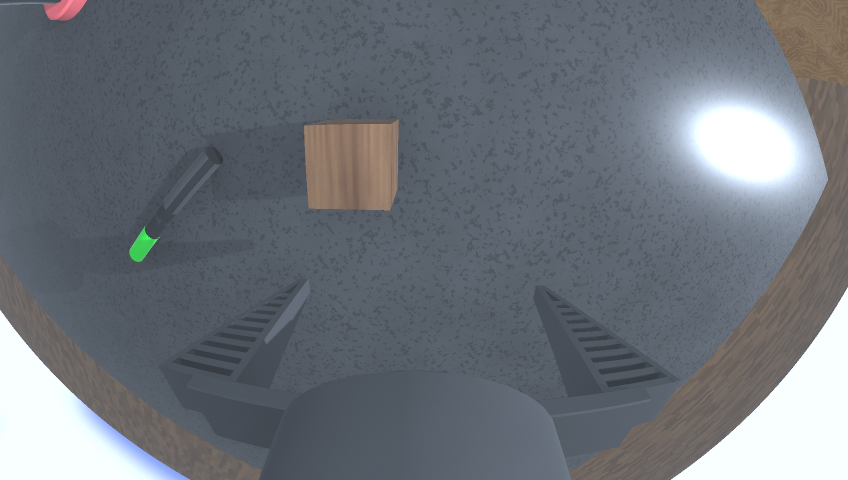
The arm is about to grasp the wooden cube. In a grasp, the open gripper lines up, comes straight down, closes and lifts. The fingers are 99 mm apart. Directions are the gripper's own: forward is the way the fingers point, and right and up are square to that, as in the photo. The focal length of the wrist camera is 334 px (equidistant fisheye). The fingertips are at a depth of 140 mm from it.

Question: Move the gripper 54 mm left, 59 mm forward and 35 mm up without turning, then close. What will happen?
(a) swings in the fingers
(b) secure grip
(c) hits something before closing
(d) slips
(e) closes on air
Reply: b

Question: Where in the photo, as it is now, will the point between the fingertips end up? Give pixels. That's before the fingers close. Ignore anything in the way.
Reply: (329, 175)

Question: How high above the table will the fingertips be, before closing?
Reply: 26 mm

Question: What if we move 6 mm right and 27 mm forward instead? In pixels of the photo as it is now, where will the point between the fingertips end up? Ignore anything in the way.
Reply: (435, 261)

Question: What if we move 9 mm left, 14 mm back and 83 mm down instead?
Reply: (401, 429)
